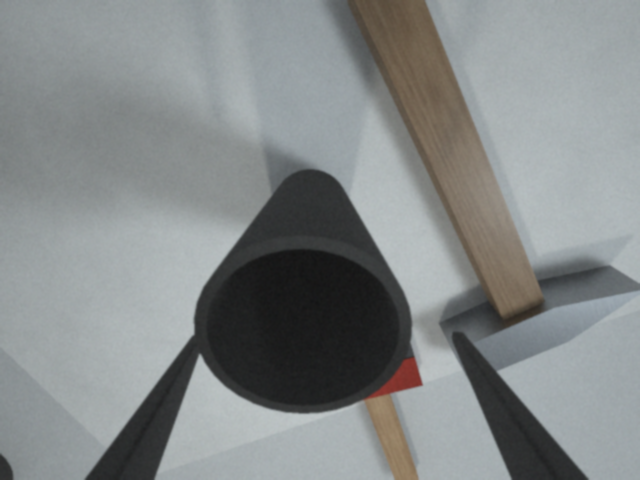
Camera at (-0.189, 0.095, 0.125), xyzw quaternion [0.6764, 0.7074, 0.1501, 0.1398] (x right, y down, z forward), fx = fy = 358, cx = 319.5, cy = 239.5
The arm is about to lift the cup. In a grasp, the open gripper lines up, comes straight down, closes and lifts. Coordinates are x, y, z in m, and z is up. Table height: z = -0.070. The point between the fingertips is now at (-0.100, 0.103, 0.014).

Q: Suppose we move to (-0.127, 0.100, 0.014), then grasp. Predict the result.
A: It's held firmly, and lifts cleanly.

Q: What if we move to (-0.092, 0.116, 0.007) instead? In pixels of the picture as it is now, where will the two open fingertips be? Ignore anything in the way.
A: (242, 342) and (472, 340)

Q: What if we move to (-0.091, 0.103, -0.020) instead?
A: (226, 306) and (423, 304)

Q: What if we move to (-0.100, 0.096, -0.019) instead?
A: (208, 290) and (412, 288)

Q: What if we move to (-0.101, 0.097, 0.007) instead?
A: (193, 323) and (429, 321)

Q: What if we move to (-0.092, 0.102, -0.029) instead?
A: (228, 294) and (417, 292)

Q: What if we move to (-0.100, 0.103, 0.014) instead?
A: (203, 337) and (451, 335)
